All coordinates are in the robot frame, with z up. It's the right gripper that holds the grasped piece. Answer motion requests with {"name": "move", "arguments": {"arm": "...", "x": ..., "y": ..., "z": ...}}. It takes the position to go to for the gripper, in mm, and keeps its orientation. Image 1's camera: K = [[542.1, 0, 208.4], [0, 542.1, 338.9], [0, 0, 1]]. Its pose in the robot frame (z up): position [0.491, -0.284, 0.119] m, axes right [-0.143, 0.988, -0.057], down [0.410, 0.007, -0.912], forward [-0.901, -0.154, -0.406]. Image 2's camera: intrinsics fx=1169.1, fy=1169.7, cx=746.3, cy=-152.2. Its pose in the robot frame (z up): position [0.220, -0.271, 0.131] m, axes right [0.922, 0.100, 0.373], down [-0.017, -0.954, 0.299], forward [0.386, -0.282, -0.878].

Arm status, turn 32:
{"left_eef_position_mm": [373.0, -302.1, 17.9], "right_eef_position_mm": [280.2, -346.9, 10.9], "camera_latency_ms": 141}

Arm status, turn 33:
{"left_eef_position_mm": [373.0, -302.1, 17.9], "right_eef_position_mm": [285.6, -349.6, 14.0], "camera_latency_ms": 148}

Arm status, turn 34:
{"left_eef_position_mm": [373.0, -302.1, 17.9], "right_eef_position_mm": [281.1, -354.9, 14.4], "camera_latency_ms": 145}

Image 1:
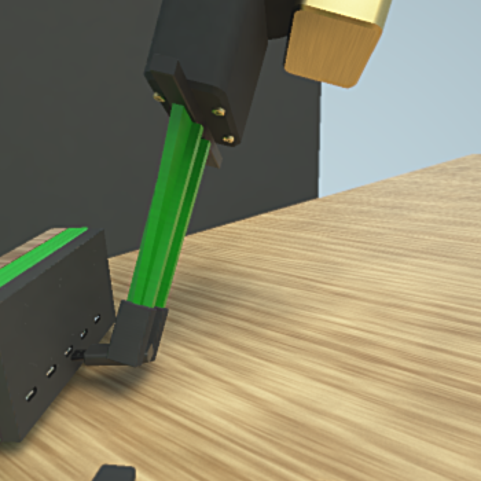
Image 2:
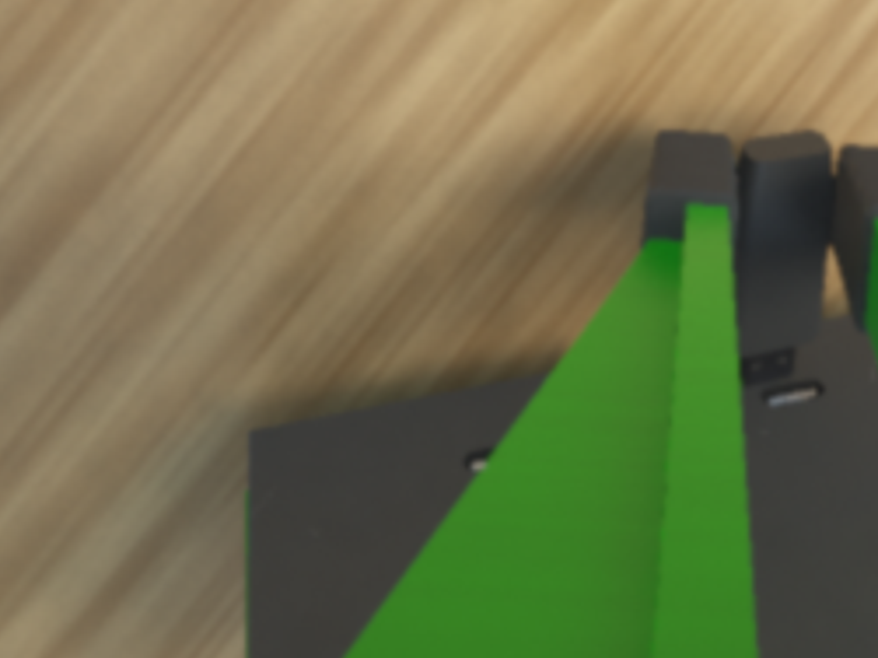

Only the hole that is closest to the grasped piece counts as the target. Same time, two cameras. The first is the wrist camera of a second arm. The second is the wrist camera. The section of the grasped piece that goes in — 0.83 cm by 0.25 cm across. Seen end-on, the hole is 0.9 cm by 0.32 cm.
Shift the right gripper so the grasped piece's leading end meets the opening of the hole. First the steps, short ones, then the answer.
Now at [281.1, -354.9, 14.4]
Move by [2.8, -0.3, 3.3]
x: 281.1 + 2.8 = 283.9
y: -354.9 - 0.3 = -355.2
z: 14.4 + 3.3 = 17.7
Answer: {"name": "move", "arguments": {"arm": "right", "x": 283.9, "y": -355.2, "z": 17.7}}
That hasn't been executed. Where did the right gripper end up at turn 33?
[285.6, -349.6, 14.0]
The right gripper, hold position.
{"name": "move", "arguments": {"arm": "right", "x": 281.1, "y": -354.9, "z": 14.4}}
